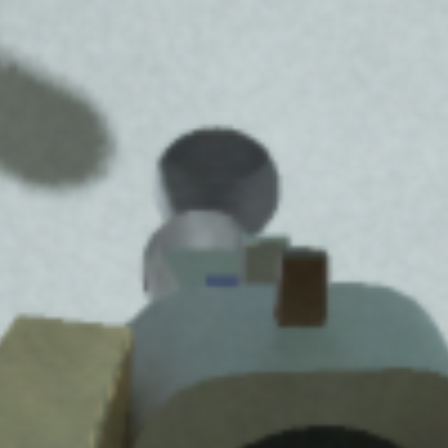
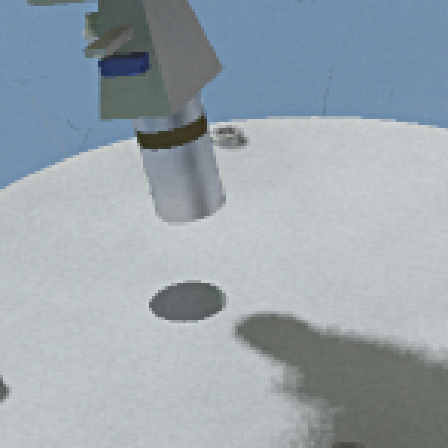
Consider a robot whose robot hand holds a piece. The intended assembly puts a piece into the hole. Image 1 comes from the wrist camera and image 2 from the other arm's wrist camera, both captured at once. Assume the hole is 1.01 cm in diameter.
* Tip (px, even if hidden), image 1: [199, 264]
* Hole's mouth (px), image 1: [216, 188]
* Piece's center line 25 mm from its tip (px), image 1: [257, 416]
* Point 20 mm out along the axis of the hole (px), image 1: [211, 285]
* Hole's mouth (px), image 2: [188, 301]
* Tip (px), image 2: [192, 209]
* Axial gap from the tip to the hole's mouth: 12.9 mm
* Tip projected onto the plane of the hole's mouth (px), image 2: [199, 298]
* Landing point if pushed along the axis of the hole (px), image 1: [203, 203]
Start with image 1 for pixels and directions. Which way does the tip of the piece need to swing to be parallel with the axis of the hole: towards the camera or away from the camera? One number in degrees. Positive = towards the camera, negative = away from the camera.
0
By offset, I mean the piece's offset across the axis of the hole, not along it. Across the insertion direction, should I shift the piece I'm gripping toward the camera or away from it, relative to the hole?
I should shift it toward the camera.
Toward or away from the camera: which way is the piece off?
Away from the camera
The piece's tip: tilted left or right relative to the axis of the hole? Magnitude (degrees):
Left, 10°
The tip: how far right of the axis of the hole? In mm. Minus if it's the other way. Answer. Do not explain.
-1.0
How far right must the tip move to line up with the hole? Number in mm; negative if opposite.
1.0
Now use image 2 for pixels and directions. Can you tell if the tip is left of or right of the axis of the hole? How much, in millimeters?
Right, 1.5 mm
